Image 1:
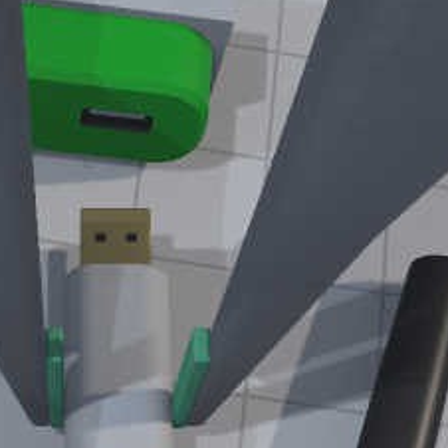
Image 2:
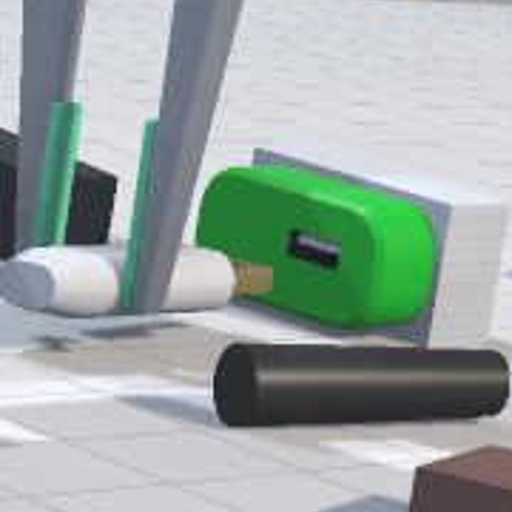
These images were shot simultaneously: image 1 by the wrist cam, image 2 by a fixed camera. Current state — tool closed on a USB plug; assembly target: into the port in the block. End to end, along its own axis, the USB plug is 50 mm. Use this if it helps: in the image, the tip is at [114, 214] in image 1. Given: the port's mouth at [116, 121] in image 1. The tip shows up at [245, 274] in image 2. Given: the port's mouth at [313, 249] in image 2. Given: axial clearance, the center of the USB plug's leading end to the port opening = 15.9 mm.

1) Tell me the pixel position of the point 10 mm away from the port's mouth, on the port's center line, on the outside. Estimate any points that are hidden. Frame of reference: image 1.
[111, 172]
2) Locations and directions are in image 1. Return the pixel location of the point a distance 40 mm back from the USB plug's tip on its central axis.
[118, 433]
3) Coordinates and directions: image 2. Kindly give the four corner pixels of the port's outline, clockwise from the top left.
[291, 228], [341, 243], [336, 271], [286, 255]
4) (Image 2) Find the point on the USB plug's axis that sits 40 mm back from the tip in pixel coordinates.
[71, 282]
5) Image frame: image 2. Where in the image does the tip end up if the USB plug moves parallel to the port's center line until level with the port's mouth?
[315, 271]
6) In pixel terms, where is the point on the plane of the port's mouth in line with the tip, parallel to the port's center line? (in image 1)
[121, 134]
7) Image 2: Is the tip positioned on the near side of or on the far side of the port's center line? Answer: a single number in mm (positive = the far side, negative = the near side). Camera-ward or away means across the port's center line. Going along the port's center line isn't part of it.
-0.4
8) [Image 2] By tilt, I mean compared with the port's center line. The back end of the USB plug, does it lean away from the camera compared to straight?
No
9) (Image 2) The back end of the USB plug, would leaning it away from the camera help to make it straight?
Yes
